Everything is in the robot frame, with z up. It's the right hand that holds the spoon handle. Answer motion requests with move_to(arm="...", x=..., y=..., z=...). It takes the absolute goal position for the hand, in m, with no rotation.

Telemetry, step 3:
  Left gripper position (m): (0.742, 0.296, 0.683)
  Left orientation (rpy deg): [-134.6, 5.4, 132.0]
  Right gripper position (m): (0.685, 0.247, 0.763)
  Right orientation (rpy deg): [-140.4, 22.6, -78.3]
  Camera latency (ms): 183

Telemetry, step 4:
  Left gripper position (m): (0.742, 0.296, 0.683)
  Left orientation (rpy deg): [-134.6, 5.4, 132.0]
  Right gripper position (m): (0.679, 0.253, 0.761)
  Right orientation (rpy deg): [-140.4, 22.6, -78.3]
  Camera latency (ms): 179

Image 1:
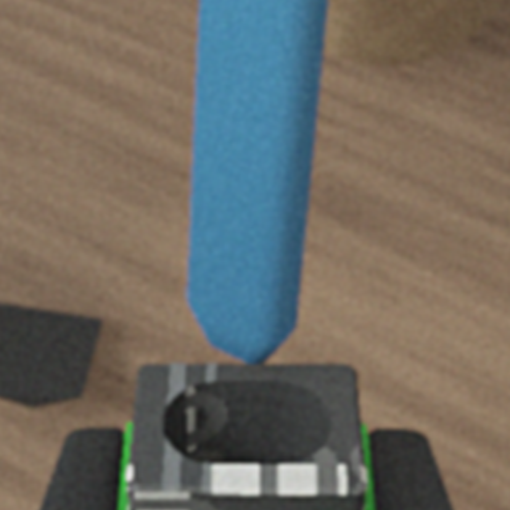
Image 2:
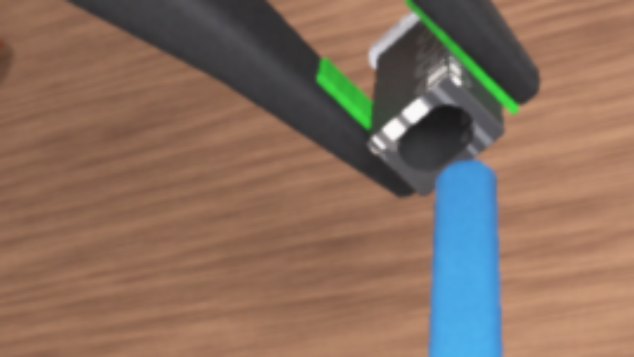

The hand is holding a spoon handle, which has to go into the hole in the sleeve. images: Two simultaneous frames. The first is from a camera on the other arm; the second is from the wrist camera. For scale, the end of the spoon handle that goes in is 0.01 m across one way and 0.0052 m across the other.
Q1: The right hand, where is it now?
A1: (0.679, 0.253, 0.761)
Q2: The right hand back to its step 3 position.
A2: move_to(arm="right", x=0.685, y=0.247, z=0.763)
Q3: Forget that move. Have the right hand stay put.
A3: move_to(arm="right", x=0.679, y=0.253, z=0.761)
